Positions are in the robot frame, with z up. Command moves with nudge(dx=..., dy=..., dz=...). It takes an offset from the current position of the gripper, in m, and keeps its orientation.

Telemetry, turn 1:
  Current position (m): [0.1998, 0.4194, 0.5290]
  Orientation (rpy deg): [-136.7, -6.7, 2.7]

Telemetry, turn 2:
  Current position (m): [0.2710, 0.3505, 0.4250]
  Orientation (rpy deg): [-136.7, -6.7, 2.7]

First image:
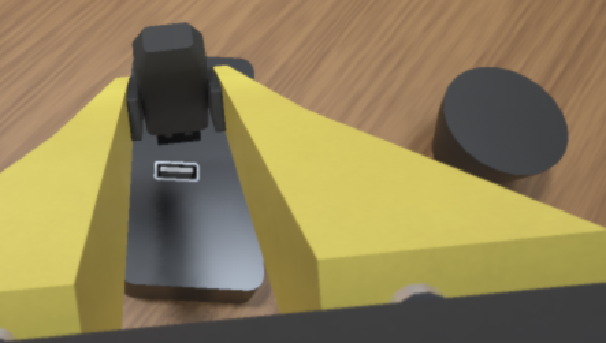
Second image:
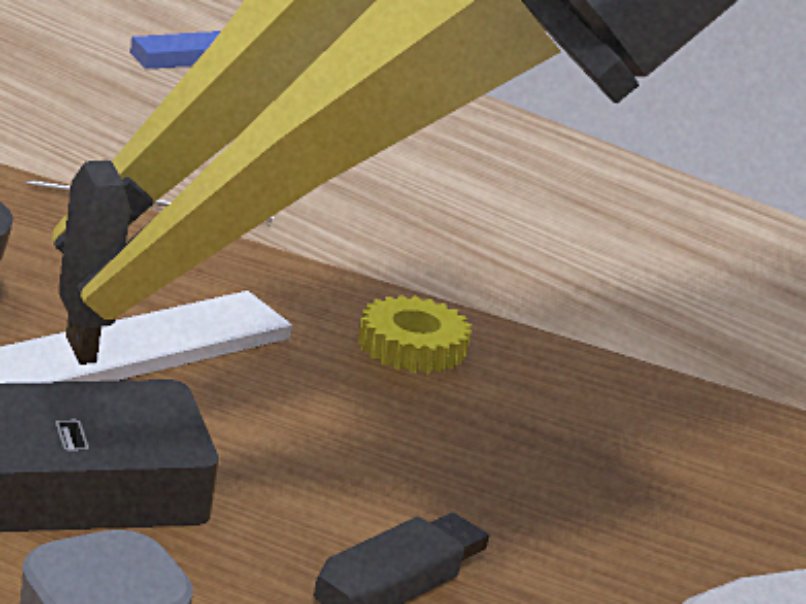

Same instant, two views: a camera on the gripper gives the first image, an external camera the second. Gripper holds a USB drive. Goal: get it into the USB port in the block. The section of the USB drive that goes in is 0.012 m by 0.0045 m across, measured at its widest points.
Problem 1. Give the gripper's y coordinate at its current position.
0.3505 m
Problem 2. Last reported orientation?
[-136.7, -6.7, 2.7]
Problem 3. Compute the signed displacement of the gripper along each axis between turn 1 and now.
[0.0712, -0.0689, -0.1040]
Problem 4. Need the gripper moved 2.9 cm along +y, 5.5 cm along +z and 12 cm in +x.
nudge(dx=0.1200, dy=0.0290, dz=0.0550)
